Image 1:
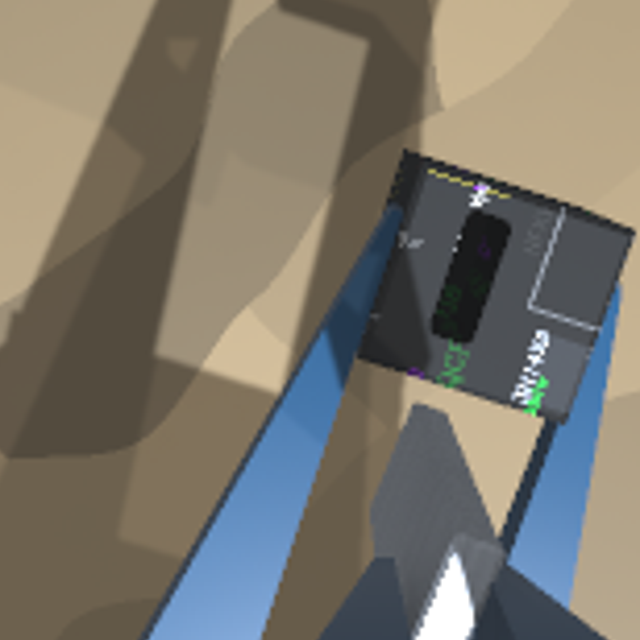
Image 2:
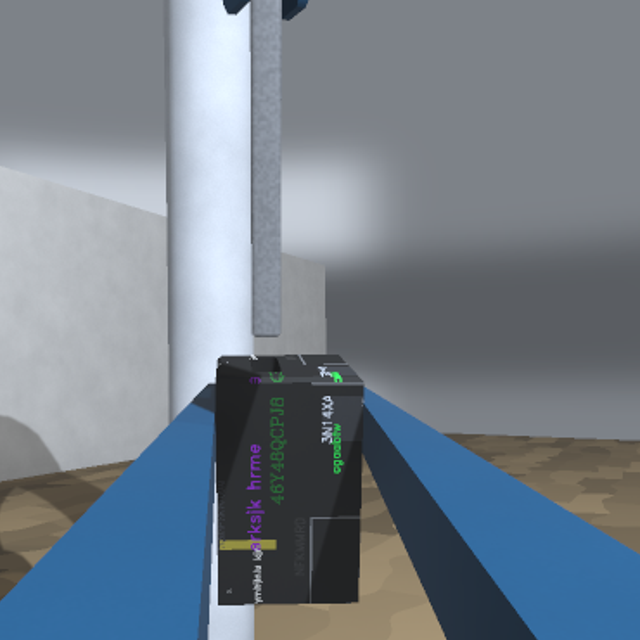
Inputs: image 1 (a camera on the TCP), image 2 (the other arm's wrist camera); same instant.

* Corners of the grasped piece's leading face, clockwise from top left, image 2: [256, 326], [276, 326], [277, 337], [254, 337]
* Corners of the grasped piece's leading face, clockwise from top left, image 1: [416, 405], [444, 415], [400, 521], [372, 511]
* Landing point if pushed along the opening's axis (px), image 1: [403, 446]
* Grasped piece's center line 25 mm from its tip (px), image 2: [266, 211]
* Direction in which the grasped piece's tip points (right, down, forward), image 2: [0.01, 0.99, 0.17]
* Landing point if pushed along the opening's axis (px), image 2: [266, 388]
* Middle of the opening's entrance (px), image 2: [265, 364]
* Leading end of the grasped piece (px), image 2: [266, 331]
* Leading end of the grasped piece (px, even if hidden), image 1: [408, 463]
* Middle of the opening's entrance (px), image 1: [470, 278]
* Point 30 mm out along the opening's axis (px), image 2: [264, 246]
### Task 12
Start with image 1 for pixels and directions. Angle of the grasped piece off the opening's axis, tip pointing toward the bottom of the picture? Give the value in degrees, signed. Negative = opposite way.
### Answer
0
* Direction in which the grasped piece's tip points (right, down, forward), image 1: [-0.01, -0.23, 0.97]
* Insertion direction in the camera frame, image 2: [0.01, 0.99, 0.17]
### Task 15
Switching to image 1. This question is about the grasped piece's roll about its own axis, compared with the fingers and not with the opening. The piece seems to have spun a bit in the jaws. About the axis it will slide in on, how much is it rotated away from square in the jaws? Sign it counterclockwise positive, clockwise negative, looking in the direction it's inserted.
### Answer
-21°
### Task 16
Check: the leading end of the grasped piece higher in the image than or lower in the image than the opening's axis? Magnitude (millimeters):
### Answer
27 mm lower
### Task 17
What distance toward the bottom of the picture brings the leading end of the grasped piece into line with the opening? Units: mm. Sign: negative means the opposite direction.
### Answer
-27
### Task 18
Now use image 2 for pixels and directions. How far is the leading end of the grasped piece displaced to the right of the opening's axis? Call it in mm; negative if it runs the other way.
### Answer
0
